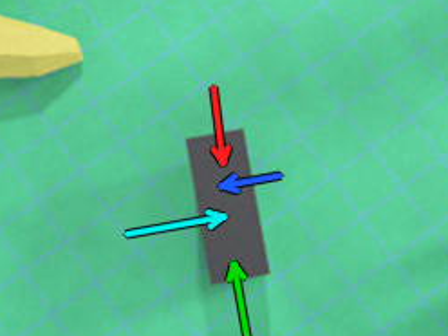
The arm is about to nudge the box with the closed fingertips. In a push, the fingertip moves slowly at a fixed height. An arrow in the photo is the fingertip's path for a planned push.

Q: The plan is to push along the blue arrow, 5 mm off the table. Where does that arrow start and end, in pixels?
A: From (279, 175) to (221, 186)

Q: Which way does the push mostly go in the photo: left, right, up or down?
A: left

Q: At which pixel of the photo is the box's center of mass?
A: (228, 212)

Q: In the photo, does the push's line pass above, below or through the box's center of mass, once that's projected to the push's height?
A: Above it

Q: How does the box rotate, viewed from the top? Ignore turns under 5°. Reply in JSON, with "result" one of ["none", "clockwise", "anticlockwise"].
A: {"result": "anticlockwise"}
